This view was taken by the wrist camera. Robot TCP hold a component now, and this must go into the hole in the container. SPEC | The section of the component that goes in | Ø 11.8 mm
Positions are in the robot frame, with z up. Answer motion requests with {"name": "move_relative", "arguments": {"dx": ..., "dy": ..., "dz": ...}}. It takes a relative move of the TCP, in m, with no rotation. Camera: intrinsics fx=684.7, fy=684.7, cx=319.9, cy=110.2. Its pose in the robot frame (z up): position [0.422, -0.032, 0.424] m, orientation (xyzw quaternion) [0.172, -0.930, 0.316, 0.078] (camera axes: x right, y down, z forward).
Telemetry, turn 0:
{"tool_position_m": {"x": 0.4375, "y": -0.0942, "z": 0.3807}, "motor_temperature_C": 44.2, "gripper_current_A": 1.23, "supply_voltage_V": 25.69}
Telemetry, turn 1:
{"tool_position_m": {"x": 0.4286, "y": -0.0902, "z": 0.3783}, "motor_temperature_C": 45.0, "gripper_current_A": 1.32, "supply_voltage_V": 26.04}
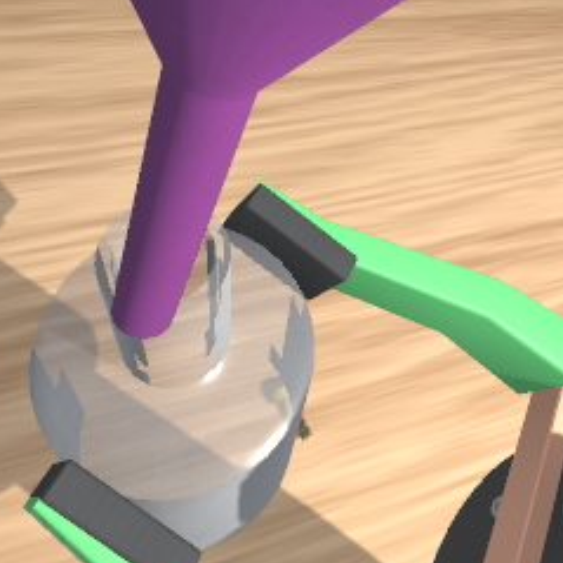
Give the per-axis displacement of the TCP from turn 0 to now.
{"x": -0.0089, "y": 0.0040, "z": -0.0024}
